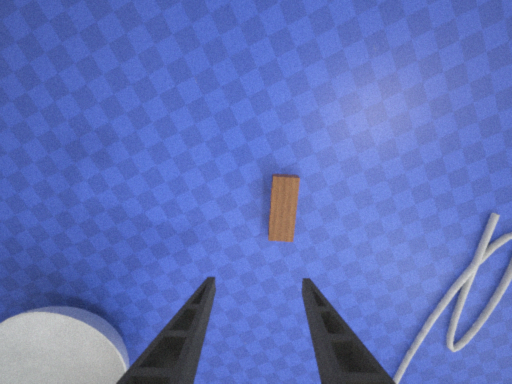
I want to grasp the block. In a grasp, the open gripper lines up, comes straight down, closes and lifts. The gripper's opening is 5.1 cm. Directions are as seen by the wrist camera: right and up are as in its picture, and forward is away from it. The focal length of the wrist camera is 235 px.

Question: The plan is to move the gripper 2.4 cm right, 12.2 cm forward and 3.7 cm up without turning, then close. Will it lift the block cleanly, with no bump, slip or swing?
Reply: Yes

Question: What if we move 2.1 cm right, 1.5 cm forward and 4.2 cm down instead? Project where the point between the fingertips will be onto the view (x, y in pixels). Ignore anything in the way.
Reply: [289, 339]

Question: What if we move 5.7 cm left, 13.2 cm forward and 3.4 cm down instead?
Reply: [207, 268]

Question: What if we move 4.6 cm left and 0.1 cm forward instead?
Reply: [181, 284]

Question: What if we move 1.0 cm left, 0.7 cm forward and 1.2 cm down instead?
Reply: [242, 300]

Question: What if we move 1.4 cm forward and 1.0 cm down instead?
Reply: [258, 291]

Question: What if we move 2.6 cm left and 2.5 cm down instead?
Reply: [215, 327]

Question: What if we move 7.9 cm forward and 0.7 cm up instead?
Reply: [257, 243]
